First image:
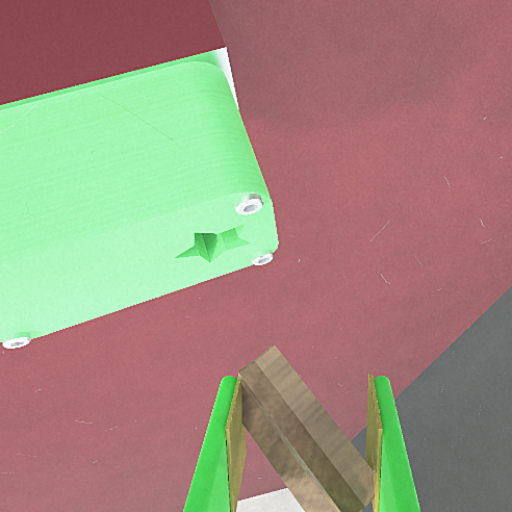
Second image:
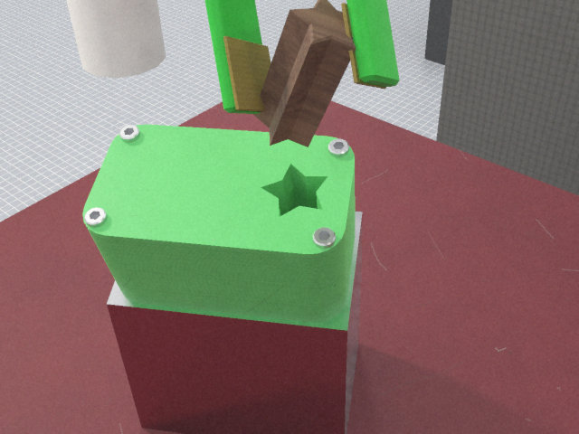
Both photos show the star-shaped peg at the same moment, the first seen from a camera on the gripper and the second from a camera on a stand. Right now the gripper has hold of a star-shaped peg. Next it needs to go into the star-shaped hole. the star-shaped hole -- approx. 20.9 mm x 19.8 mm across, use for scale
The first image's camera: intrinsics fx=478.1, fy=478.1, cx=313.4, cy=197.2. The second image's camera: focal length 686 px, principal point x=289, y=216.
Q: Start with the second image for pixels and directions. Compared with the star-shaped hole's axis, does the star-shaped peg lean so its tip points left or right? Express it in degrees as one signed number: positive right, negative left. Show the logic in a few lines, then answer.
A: Tip at x=284, y=125
30 mm back along its center line: x=318, y=44
If it were straight, that would be at x=273, y=32
The difference has a component of 43.2 px right
At about 4.43 px/mm, that's 43.2 / 4.43 = 9.8 mm
Its back end leans asin(9.8 / 30) = 19° that way, so its tip points left
=> -19
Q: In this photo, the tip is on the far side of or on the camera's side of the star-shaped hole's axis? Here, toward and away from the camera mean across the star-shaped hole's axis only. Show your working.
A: The second image: tip at x=284, y=125, star-shaped hole at x=296, y=190
The first image: tip at x=250, y=366, star-shaped hole at x=215, y=244
Let g be the gap along the axis, d the offset away from the second image's camera, and s the offset to the right in the second image
s ≈ -1.1 mm
In the second image it looks 17.1 mm out along the axis: 0.63 g + 0.78 d = 17.1
In the first image it looks 30.0 mm out along the axis: 0.91 g - 0.39 d - 0.12 s = 30.0
Solving: g = 31.4 mm, d = -3.4 mm
=> camera's side
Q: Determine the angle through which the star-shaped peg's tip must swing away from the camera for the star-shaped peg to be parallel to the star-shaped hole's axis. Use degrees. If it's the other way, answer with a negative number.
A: -7
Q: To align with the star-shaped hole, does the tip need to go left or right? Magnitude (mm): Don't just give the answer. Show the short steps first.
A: Tip at x=284, y=125, star-shaped hole at x=296, y=190
Gap along the axis ≈ 31.3 mm
Pushed straight in, it lands at x=293, y=199
Its miss has a component of 3.7 px left
Scale that way ≈ 3.34 px/mm
Offset = 3.7 / 3.34 = 1.1 mm
=> 1.1 mm right
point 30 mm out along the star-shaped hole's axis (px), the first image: x=248, y=358
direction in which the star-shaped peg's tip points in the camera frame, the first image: [-0.65, -0.70, 0.32]
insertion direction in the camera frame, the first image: [-0.34, -0.83, 0.43]
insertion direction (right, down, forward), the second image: [0.08, 0.60, 0.80]
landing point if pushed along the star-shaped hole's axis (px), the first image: x=216, y=250
